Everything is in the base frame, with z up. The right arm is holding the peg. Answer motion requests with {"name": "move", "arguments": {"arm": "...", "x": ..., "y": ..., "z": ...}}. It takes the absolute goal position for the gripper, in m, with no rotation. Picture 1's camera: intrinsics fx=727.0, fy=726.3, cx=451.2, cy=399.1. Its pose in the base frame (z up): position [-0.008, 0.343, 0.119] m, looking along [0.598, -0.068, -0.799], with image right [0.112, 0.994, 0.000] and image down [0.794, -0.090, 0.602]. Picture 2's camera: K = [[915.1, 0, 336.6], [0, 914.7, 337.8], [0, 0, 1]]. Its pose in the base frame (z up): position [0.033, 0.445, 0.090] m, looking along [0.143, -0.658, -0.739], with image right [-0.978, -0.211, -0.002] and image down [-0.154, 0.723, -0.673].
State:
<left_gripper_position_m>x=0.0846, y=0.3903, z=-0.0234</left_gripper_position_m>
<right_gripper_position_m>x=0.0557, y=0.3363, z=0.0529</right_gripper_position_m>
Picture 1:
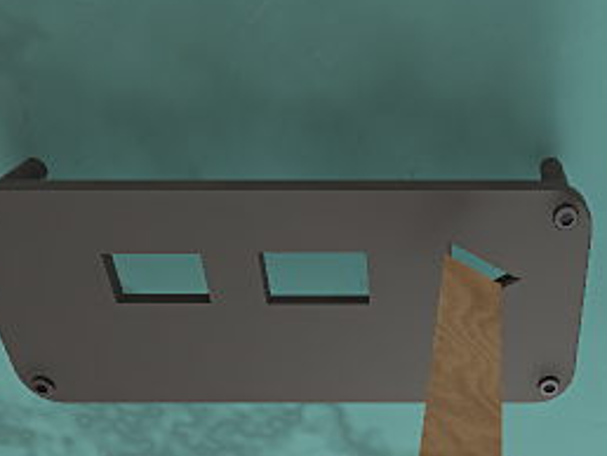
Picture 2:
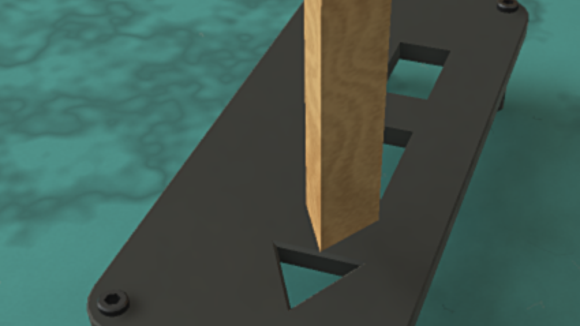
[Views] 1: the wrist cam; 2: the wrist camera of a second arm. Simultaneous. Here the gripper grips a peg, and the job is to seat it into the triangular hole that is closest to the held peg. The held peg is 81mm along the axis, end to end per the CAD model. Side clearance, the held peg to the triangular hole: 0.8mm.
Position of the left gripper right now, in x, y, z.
x=0.0846, y=0.3903, z=-0.0234
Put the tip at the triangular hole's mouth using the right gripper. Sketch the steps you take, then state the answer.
Now at x=0.0557, y=0.3363, z=0.0529
Move by x=0.0040, y=0.0016, z=-0.0090
x: 0.0557 + 0.0040 = 0.0597
y: 0.3363 + 0.0016 = 0.3379
z: 0.0529 - 0.0090 = 0.0439
So: {"name": "move", "arguments": {"arm": "right", "x": 0.0597, "y": 0.3379, "z": 0.0439}}
